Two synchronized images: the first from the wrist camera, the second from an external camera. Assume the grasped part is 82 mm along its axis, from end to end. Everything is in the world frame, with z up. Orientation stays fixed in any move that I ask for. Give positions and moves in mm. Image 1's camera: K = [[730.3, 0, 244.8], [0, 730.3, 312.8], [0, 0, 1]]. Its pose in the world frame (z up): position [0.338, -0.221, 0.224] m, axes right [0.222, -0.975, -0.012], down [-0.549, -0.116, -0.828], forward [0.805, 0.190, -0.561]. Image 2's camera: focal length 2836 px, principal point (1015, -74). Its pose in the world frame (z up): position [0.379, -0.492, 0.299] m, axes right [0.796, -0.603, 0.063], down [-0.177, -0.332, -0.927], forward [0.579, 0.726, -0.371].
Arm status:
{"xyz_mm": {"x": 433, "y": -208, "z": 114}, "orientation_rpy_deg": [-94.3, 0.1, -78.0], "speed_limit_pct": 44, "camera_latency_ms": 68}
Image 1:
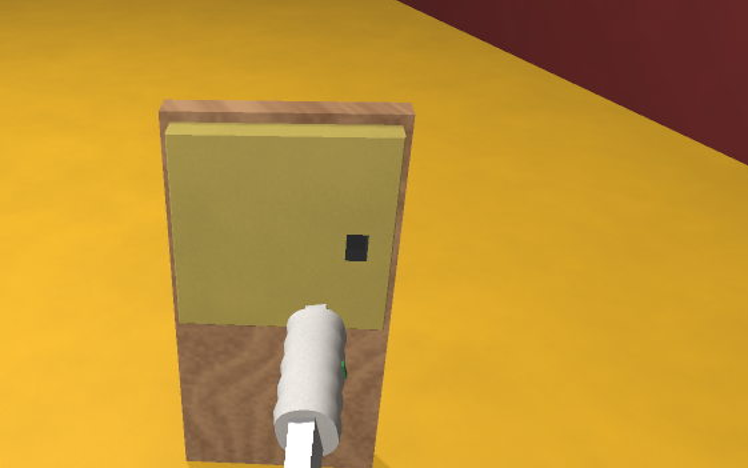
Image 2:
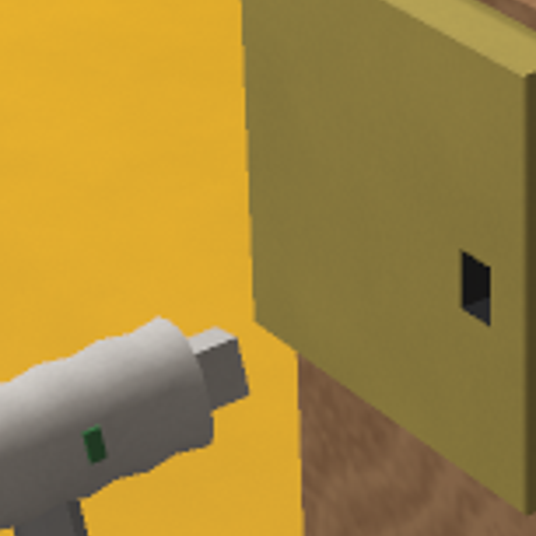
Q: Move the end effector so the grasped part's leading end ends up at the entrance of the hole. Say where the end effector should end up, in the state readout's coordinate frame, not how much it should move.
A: {"x": 462, "y": -215, "z": 119}
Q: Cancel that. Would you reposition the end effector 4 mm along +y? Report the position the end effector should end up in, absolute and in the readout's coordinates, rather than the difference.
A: {"x": 433, "y": -204, "z": 114}
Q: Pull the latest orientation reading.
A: [-94.3, 0.1, -78.0]
